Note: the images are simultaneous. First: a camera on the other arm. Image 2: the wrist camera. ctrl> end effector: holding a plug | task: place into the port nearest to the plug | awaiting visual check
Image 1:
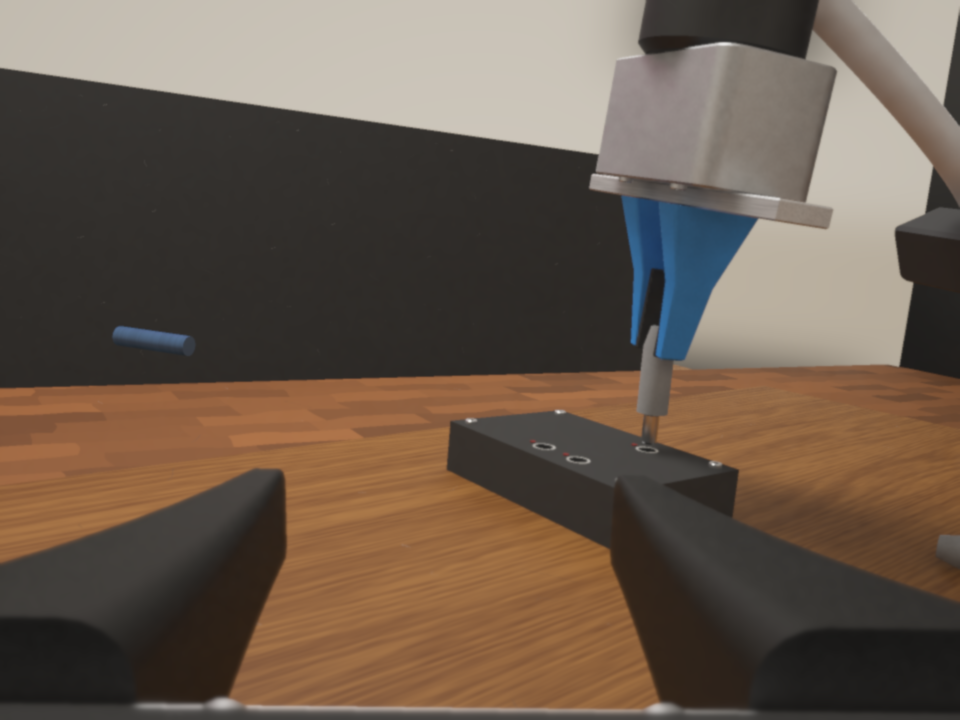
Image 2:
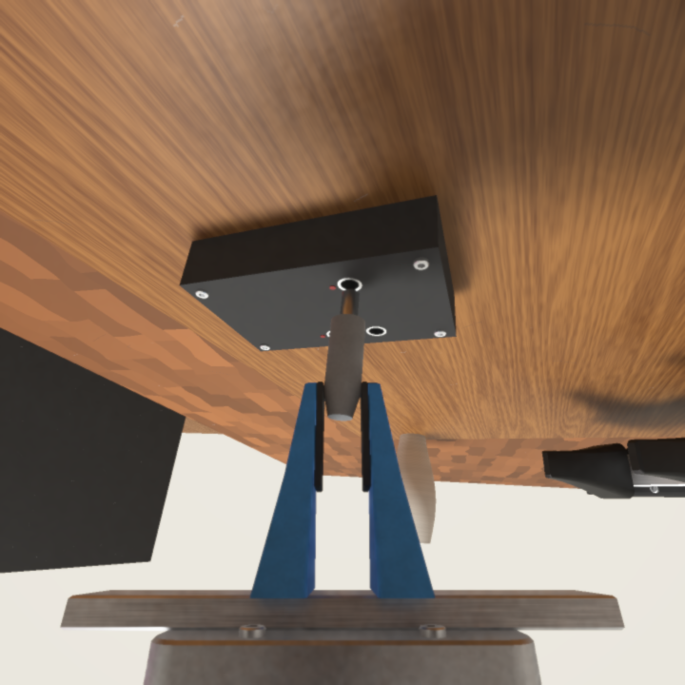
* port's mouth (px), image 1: [646, 449]
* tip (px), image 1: [648, 443]
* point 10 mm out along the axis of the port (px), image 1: [650, 421]
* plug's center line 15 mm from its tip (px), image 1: [653, 401]
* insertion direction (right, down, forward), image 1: [-0.08, 0.98, 0.16]
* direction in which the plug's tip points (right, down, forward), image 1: [-0.08, 0.98, 0.16]
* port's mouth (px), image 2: [349, 284]
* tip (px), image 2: [350, 291]
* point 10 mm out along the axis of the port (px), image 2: [347, 312]
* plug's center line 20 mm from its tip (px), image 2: [345, 349]
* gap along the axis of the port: 2 mm
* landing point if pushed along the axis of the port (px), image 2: [351, 284]
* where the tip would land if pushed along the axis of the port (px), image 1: [647, 450]
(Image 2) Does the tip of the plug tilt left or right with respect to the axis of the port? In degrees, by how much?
0 degrees
